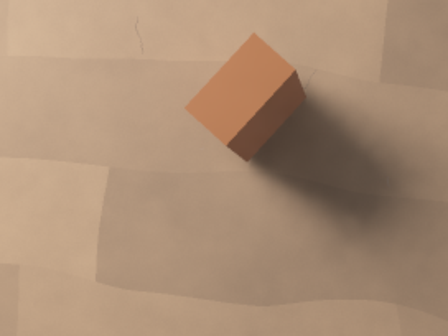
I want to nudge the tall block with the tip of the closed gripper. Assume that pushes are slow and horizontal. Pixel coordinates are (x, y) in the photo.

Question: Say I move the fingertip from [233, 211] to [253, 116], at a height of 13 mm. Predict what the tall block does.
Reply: It slides along with almost no turn.
